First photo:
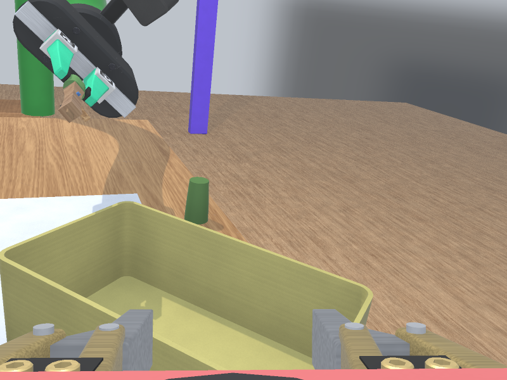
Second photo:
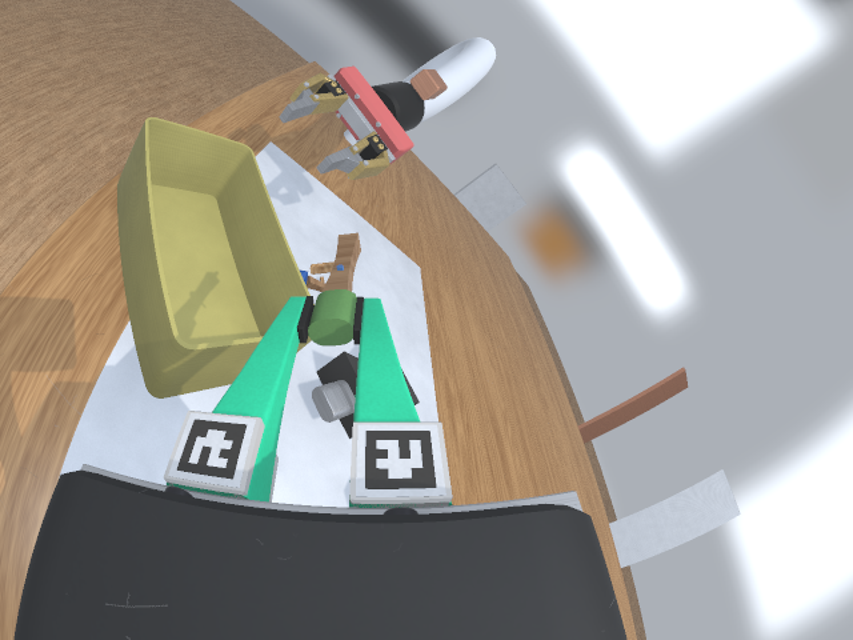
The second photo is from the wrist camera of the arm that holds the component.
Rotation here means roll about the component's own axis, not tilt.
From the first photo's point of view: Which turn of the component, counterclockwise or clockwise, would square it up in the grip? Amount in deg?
8° counterclockwise

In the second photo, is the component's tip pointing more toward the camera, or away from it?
away

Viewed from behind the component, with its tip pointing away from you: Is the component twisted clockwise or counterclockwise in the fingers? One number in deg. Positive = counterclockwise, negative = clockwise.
8

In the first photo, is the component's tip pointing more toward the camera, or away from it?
toward
